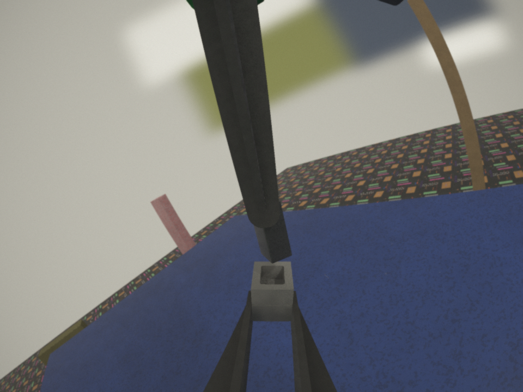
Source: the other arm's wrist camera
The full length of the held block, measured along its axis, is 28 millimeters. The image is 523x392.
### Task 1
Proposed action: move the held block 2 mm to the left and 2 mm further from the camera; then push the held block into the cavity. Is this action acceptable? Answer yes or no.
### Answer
No. That move goes the wrong way. Tilt the held block's rear end 13° to the right and 5° nearer to the camera, pivoting on its tip. Roll it 25° clockwise, as seen from its rear end. Move the held block 2 mm to the left and 2 mm nearer to the camera. Then guide it straight in.
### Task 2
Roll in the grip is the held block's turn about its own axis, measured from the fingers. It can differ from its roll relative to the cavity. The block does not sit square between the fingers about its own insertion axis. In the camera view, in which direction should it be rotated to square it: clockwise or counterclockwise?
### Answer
Clockwise
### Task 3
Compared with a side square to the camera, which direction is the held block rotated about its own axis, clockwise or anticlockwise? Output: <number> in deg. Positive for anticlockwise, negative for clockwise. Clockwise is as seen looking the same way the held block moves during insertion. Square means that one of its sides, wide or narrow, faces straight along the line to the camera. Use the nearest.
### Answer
19
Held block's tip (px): (276, 254)
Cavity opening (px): (272, 274)
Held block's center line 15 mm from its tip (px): (269, 227)
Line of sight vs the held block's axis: 64°
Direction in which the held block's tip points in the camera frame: [0.23, 0.95, 0.20]
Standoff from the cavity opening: 12 mm
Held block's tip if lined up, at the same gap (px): (272, 256)
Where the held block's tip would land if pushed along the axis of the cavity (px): (275, 272)
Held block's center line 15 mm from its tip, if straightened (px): (276, 227)
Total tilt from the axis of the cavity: 14°
